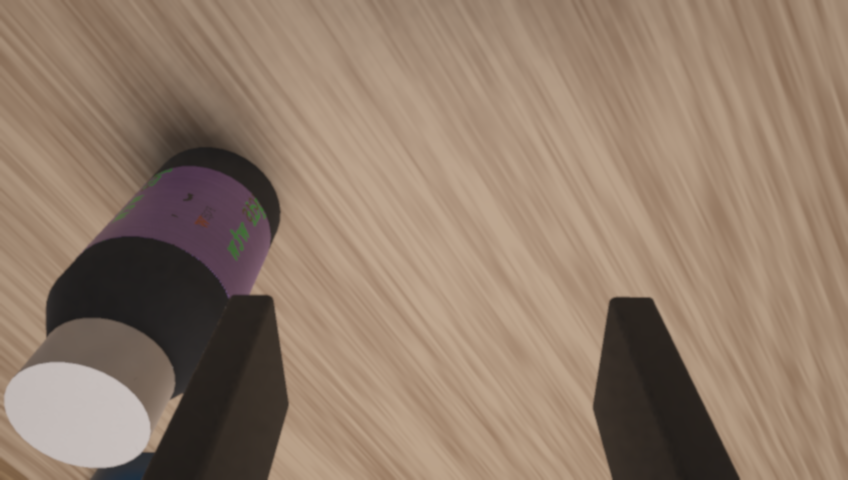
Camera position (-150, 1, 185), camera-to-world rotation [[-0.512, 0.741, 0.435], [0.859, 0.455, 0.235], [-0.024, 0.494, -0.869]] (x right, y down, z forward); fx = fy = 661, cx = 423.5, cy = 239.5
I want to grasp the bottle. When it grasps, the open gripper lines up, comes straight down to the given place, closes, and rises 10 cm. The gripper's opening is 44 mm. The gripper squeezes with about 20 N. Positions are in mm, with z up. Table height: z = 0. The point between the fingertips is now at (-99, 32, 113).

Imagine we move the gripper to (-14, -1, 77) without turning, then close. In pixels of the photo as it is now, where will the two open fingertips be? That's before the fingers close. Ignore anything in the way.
(31, 437) and (220, 439)

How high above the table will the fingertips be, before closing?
77 mm

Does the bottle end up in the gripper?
No

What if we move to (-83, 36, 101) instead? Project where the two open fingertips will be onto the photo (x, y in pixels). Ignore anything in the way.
(279, 378) and (542, 380)

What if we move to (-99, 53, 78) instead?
(421, 281) and (650, 283)

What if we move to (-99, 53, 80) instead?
(418, 285) and (650, 286)

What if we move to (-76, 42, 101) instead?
(295, 419) and (548, 422)
